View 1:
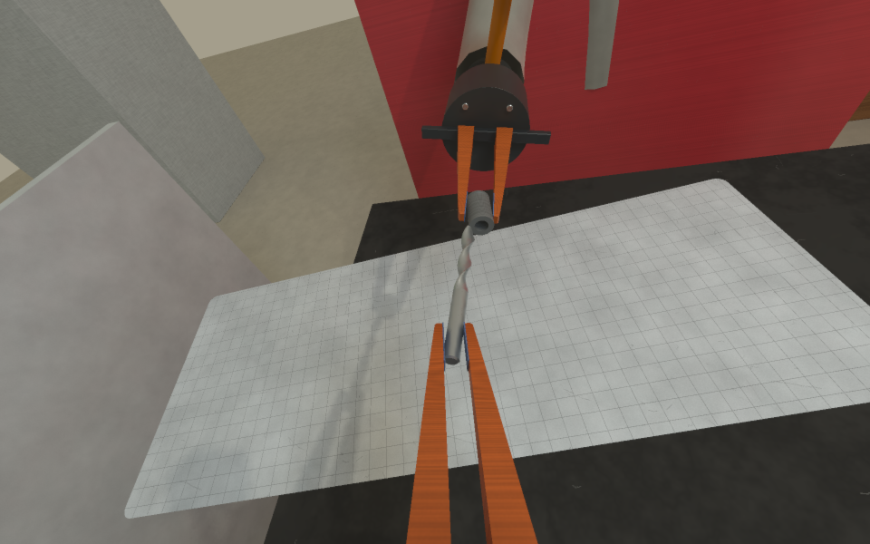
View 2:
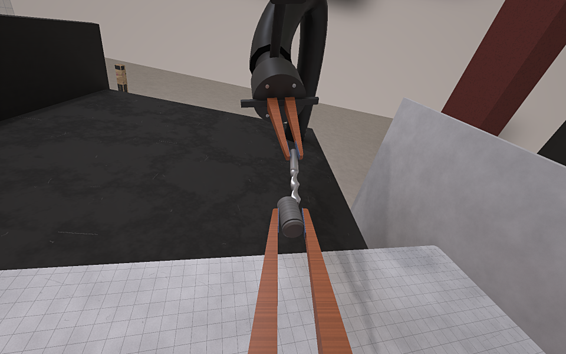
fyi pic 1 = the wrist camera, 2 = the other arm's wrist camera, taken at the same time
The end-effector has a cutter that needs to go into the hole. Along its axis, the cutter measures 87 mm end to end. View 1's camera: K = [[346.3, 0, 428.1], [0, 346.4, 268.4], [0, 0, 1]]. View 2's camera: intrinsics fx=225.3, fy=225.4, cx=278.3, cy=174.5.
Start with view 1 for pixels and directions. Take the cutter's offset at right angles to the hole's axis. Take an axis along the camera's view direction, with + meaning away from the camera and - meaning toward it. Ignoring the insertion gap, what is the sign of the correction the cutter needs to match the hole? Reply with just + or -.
-
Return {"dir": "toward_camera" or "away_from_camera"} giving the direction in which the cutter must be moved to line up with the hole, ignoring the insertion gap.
{"dir": "toward_camera"}
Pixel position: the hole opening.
(481, 226)
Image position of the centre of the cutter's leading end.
(469, 230)
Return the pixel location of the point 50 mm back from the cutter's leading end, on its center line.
(460, 295)
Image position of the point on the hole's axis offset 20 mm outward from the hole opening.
(485, 249)
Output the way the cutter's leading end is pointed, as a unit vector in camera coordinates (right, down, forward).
[0.17, -0.74, 0.65]
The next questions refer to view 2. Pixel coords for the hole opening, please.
(287, 204)
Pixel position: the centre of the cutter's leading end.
(296, 205)
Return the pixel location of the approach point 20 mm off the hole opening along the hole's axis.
(282, 188)
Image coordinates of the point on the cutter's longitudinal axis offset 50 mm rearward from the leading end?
(294, 170)
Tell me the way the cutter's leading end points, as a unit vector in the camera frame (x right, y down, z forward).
[-0.03, 0.56, -0.83]
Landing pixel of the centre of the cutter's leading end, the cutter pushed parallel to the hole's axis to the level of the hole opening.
(296, 206)
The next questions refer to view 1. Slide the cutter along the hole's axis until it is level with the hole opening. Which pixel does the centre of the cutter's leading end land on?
(469, 229)
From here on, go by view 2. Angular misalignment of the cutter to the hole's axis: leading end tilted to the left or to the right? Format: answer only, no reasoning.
left
